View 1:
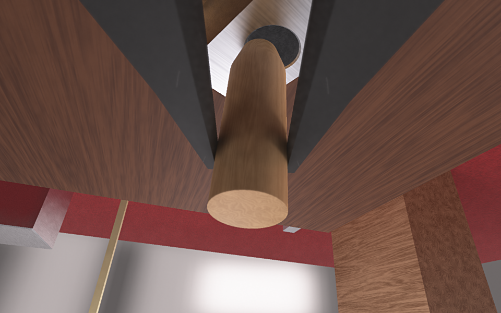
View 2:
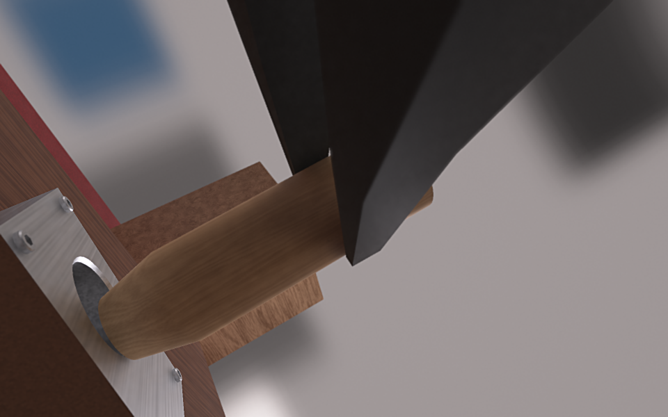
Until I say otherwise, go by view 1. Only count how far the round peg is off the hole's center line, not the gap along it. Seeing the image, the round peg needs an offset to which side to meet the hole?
The right

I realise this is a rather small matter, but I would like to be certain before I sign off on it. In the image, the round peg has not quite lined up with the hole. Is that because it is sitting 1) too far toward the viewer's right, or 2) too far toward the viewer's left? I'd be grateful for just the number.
2

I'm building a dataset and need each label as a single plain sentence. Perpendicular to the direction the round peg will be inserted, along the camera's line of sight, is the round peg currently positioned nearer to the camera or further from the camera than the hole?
It is positioned further from the camera.

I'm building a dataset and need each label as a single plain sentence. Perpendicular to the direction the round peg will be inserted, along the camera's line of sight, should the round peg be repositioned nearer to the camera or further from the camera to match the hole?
It should be repositioned nearer to the camera.

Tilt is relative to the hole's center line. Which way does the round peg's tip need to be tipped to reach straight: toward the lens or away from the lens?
Toward the lens, by 7°.

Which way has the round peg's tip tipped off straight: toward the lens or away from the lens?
Away from the lens, by 7°.

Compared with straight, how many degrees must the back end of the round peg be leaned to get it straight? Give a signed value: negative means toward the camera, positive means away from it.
+7°
